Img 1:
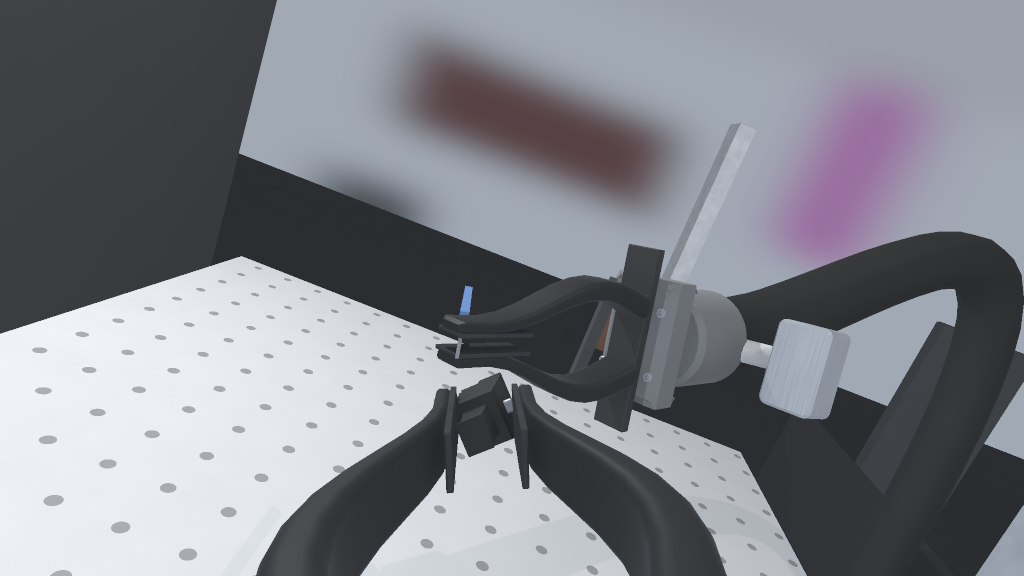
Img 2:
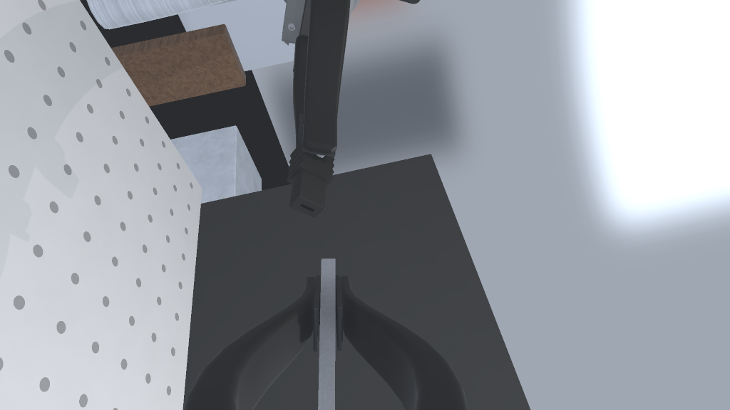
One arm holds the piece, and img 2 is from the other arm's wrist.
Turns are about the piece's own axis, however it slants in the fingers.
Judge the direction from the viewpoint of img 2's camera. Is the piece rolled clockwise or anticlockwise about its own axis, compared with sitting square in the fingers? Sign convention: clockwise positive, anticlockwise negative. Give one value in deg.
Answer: 21
